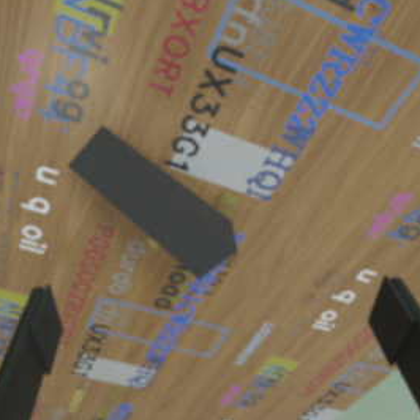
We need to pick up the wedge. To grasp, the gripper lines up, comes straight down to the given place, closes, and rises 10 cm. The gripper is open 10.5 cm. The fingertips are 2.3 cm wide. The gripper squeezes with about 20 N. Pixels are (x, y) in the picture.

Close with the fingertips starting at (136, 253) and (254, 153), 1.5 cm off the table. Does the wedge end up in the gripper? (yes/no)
yes
